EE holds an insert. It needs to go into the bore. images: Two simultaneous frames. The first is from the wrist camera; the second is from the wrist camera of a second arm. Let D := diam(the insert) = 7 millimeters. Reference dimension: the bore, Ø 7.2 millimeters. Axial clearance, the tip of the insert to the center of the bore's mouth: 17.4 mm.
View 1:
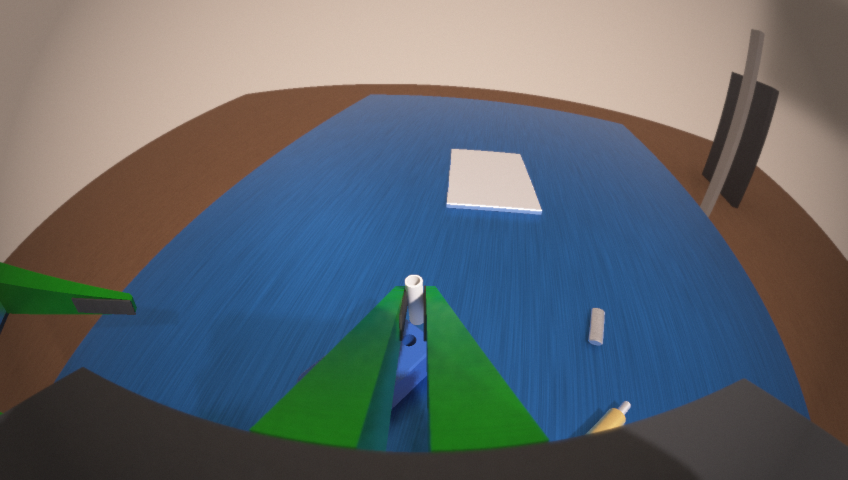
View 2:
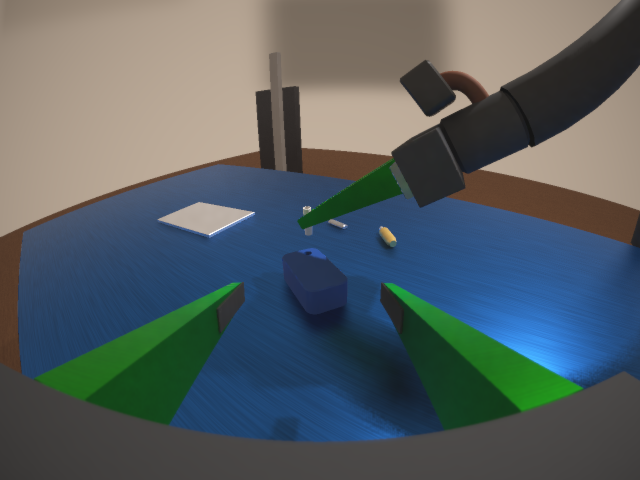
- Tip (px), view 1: (417, 318)
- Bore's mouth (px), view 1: (409, 340)
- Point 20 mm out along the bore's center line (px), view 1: (407, 315)
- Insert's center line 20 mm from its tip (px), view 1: (414, 288)
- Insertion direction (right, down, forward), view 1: [0.00, 0.78, 0.62]
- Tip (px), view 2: (308, 233)
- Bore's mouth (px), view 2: (307, 253)
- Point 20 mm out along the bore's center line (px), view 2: (306, 232)
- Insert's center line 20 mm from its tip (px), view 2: (307, 212)
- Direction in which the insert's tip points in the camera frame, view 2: [0.05, 0.88, 0.47]
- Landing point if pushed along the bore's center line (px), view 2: (309, 250)
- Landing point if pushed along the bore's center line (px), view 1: (417, 339)
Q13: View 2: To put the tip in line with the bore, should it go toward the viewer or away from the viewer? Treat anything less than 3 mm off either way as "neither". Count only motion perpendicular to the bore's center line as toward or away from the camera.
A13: Toward
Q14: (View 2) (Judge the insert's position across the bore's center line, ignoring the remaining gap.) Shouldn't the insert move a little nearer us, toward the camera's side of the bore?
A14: Yes
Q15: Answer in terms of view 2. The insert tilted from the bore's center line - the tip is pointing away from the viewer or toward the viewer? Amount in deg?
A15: Away, 2°
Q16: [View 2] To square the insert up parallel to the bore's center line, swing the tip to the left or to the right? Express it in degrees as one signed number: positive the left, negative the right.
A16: 2
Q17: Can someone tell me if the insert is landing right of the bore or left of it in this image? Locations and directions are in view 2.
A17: It's landing right of it.
